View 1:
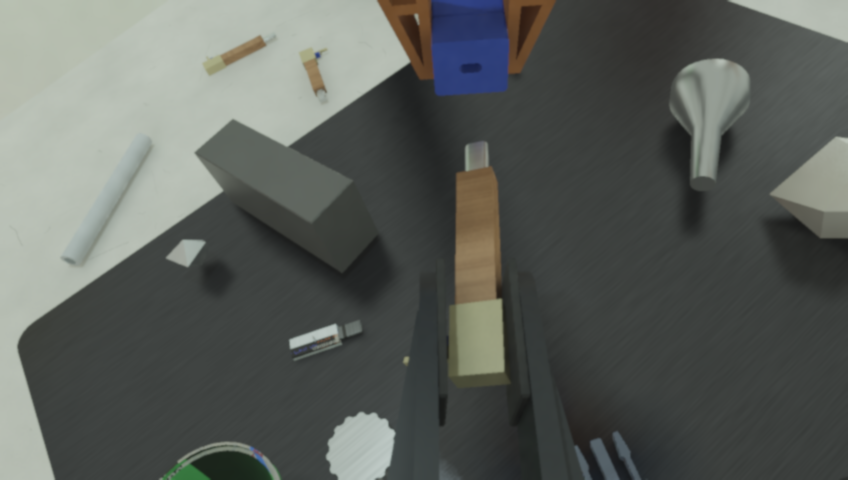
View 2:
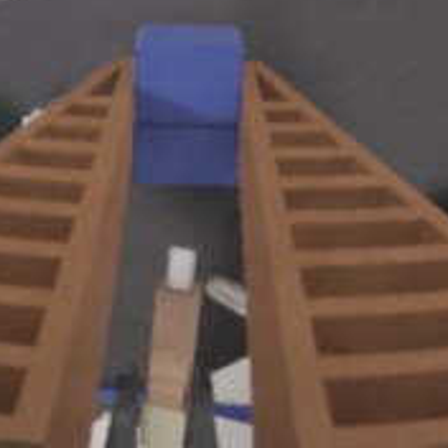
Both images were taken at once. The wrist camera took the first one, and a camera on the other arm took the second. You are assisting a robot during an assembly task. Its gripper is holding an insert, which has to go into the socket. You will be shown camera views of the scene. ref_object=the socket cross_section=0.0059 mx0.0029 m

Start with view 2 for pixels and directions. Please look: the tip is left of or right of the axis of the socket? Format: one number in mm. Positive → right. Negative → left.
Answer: +0.4

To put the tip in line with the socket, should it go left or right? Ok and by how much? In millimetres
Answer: left, 0.4 mm

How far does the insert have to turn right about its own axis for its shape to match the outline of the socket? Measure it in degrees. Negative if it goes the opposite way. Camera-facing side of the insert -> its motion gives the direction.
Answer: +14

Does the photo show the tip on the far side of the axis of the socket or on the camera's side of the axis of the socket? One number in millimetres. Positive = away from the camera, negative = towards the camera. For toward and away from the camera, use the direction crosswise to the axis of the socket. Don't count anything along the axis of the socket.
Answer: +6.6

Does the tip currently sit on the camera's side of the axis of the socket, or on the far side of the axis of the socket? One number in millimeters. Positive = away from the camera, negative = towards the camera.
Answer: +6.6

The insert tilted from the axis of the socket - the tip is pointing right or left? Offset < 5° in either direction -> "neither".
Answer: neither

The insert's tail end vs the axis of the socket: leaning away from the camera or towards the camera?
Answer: away

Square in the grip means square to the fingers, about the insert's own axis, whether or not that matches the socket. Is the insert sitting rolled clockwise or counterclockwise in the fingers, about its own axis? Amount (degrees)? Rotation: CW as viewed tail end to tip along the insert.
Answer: counterclockwise, 19°

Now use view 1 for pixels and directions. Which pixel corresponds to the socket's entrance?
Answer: (470, 68)

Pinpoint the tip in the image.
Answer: (476, 145)

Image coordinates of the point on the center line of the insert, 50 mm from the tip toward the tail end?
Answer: (479, 333)

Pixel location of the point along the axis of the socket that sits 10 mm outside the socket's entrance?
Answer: (472, 93)

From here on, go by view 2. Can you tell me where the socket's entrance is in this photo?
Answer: (184, 166)

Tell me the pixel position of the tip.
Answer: (183, 246)

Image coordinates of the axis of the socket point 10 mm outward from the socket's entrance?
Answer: (183, 212)

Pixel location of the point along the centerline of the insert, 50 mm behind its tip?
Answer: (165, 416)

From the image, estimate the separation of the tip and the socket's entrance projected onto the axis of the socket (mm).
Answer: 21.6 mm

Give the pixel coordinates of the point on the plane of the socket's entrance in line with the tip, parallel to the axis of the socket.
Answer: (187, 153)

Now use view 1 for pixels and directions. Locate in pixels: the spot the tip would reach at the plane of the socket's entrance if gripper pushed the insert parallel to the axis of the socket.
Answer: (472, 88)
